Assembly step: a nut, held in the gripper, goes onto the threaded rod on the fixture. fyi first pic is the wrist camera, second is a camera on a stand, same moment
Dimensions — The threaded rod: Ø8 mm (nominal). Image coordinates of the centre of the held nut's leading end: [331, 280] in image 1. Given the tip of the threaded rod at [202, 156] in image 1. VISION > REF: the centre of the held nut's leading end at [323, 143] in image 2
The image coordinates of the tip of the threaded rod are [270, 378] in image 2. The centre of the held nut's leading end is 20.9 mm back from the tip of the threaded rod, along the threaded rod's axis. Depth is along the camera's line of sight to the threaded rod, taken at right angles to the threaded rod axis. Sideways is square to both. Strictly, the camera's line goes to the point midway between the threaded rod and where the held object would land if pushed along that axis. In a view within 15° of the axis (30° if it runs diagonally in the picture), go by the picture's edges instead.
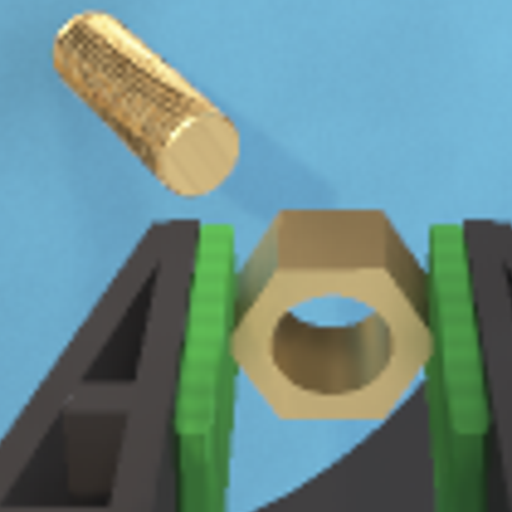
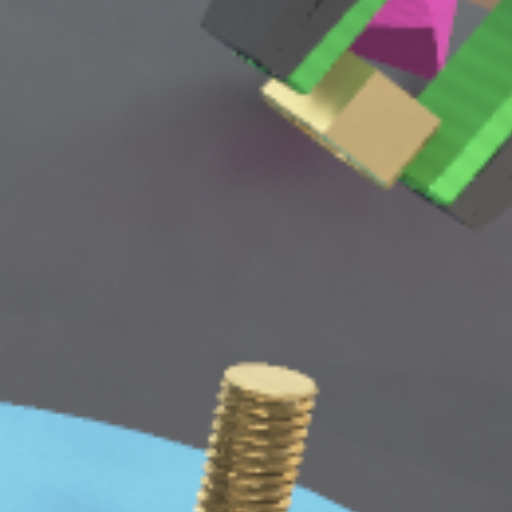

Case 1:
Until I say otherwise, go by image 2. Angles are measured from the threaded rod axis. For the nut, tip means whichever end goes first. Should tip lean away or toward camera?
away
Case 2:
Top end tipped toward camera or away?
away
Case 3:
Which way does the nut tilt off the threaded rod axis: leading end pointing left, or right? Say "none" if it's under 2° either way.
left
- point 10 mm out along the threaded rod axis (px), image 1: [258, 210]
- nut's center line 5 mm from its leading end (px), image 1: [331, 327]
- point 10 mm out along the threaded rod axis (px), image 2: [296, 267]
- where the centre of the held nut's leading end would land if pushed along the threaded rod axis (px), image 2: [270, 378]
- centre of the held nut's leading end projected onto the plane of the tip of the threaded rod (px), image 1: [202, 156]
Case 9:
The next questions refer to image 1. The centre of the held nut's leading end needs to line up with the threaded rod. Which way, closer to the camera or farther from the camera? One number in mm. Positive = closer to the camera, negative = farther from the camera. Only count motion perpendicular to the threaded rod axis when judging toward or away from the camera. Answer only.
+0.1
